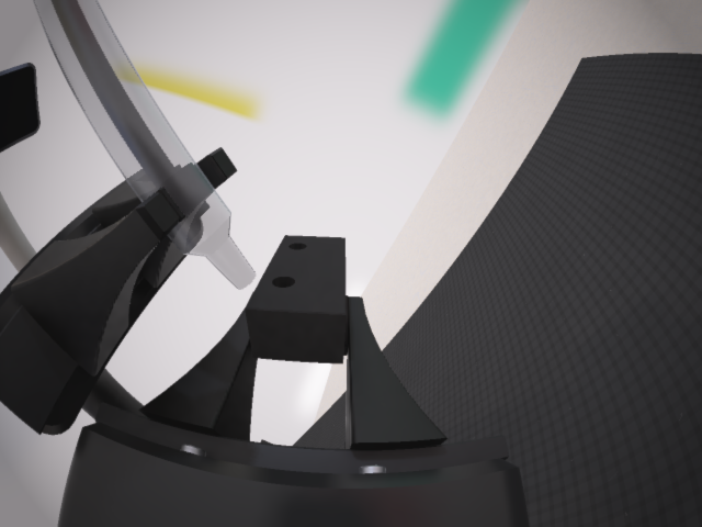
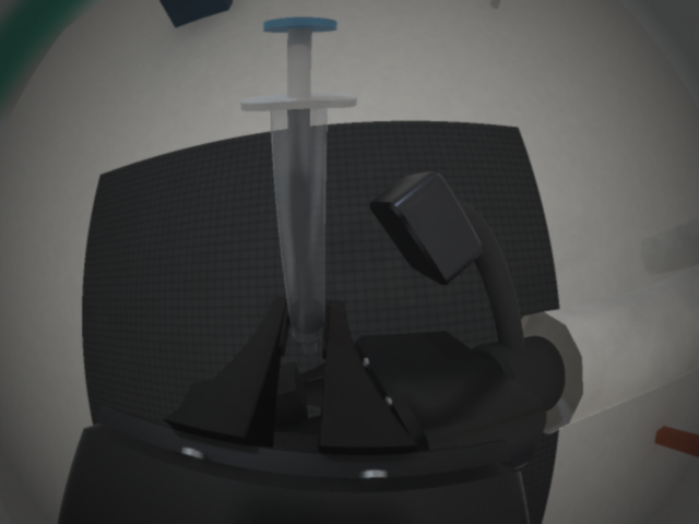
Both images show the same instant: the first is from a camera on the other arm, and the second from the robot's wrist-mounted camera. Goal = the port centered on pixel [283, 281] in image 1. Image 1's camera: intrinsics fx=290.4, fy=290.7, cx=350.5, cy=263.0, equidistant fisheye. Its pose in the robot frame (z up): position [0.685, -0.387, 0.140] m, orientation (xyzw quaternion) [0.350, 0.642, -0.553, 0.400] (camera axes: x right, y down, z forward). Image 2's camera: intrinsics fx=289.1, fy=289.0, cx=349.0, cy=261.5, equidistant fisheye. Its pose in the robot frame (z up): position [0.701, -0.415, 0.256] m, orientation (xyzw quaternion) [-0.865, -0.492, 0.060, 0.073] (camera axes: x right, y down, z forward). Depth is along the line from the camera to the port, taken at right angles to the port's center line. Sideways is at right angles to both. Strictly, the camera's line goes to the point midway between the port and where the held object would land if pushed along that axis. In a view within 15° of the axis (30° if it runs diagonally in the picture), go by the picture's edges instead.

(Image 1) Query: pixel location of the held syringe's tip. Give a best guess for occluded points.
(246, 280)

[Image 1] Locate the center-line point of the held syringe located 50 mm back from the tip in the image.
(93, 61)

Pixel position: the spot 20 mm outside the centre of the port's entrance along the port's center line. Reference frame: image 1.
(281, 209)

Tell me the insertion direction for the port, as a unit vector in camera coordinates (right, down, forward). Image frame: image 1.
[-0.06, 0.91, 0.42]

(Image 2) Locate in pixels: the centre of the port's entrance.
(262, 388)

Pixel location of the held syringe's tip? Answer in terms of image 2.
(310, 349)

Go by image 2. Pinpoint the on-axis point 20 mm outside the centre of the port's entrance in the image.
(244, 343)

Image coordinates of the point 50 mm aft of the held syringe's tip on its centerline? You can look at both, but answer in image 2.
(302, 234)

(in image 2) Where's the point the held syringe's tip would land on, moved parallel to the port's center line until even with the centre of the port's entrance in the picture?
(319, 377)

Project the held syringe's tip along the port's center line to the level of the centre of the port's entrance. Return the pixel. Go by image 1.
(253, 333)

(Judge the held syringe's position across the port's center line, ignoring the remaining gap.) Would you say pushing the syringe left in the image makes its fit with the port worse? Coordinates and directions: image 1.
Yes

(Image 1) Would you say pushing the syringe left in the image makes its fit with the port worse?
Yes

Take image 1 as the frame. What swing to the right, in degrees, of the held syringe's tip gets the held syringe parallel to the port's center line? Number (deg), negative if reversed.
-32

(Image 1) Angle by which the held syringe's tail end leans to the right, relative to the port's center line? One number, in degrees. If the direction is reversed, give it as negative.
-32

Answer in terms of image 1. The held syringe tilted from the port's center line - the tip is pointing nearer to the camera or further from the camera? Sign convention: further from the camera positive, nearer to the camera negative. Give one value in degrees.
0

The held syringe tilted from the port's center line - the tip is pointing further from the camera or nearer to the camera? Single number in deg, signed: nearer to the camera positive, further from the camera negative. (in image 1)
0

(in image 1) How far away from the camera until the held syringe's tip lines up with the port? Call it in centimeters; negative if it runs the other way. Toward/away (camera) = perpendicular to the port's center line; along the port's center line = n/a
2.1

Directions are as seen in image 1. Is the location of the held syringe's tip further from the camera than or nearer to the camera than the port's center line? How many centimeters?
Nearer, 2.1 cm
